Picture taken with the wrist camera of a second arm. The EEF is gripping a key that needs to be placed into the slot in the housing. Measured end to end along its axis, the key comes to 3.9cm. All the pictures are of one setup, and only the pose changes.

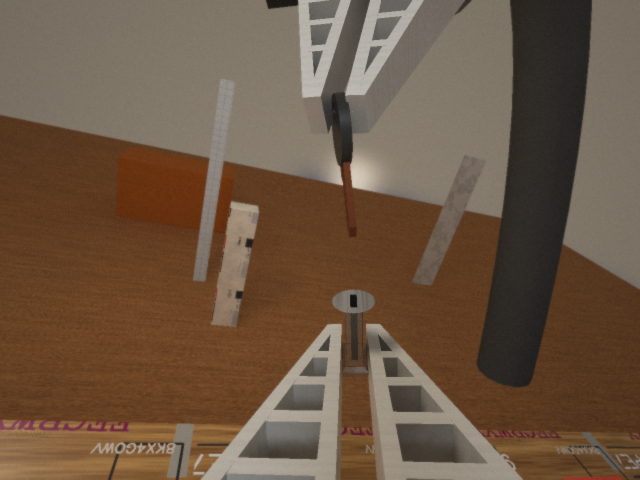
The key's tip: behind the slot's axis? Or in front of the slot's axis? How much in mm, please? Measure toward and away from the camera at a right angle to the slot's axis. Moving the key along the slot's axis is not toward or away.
in front, 1.2 mm

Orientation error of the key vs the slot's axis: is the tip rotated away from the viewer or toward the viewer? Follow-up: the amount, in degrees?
toward, 15°

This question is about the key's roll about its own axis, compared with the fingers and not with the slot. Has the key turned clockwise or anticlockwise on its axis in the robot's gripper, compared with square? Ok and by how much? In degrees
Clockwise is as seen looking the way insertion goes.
anticlockwise, 20°

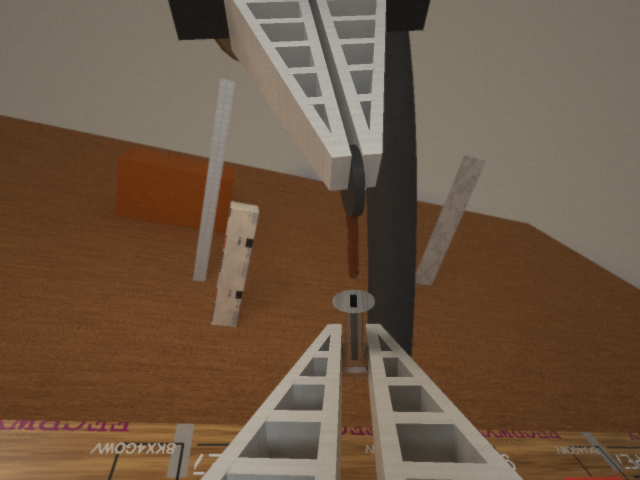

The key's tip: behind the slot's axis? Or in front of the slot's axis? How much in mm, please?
0.0 mm

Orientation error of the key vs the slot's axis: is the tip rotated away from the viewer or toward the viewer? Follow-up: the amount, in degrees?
0°

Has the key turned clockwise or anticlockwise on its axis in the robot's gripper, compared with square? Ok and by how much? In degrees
0°

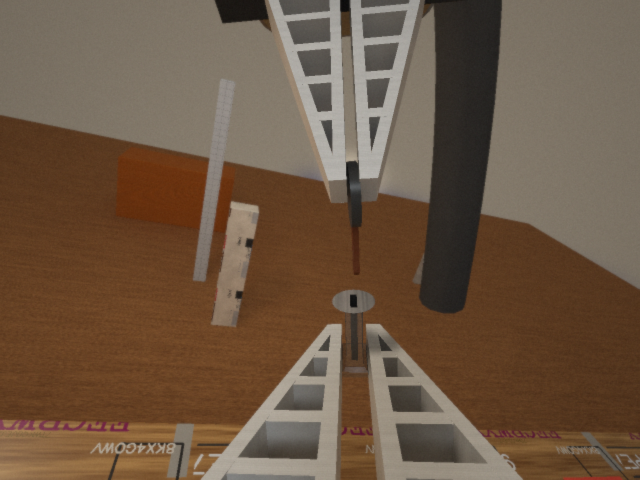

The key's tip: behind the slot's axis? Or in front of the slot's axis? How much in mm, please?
behind, 12.6 mm

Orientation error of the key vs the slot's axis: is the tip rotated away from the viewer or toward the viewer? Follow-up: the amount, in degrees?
away, 10°

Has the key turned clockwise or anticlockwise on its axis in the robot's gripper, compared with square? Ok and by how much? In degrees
anticlockwise, 4°

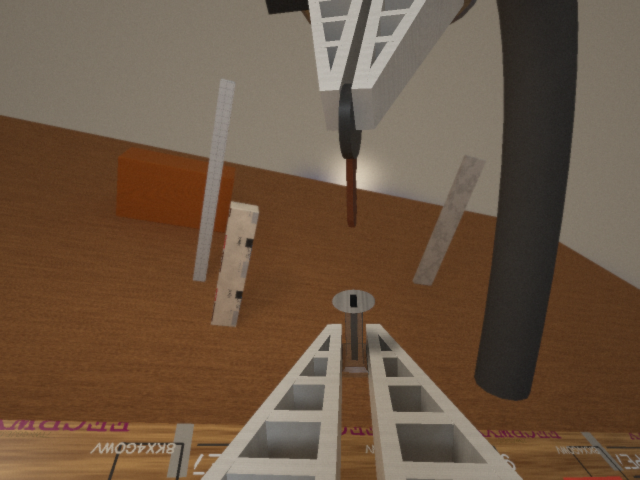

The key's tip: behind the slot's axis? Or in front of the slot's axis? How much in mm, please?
behind, 4.2 mm

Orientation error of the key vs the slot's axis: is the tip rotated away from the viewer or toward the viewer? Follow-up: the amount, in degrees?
0°

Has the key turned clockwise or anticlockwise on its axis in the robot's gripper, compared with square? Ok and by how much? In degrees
0°

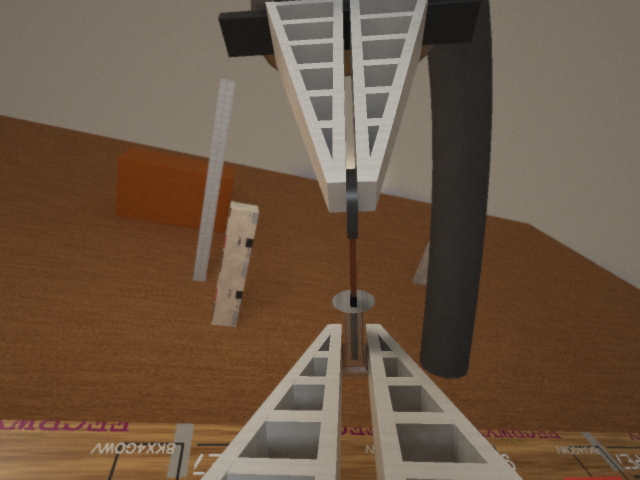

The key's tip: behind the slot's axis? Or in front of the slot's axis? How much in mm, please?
0.0 mm

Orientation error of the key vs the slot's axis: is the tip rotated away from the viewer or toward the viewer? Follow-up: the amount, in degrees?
0°

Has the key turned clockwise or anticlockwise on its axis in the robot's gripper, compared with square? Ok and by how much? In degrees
0°

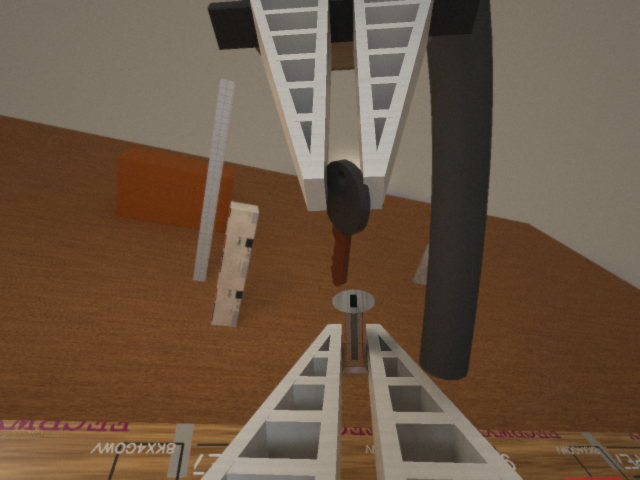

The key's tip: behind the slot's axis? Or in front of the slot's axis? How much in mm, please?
0.0 mm

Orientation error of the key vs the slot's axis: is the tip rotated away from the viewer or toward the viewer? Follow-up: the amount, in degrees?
away, 11°

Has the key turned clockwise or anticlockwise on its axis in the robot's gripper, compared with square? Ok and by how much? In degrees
anticlockwise, 31°

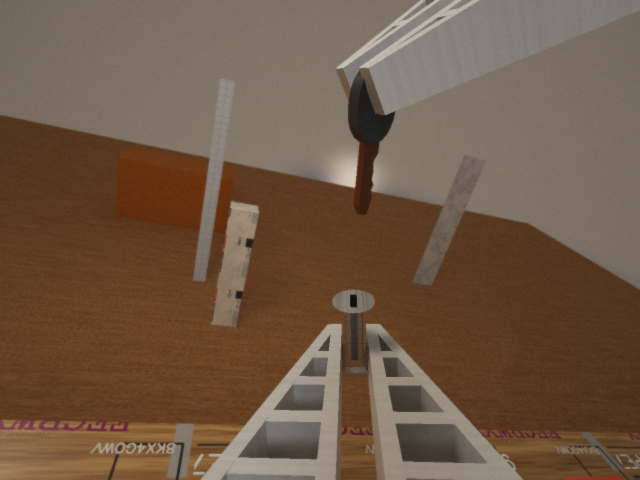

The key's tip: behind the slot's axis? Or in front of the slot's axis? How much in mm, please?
behind, 2.8 mm

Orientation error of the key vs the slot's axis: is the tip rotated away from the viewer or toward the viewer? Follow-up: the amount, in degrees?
toward, 1°

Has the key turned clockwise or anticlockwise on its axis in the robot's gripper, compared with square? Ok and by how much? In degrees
anticlockwise, 30°

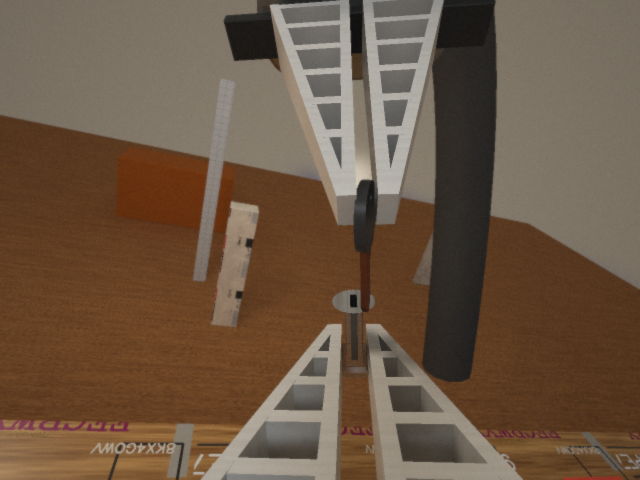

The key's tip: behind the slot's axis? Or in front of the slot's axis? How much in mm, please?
in front, 5.1 mm

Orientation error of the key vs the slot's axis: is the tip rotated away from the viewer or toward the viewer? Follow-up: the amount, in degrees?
0°

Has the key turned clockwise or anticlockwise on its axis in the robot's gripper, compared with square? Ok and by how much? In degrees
clockwise, 12°
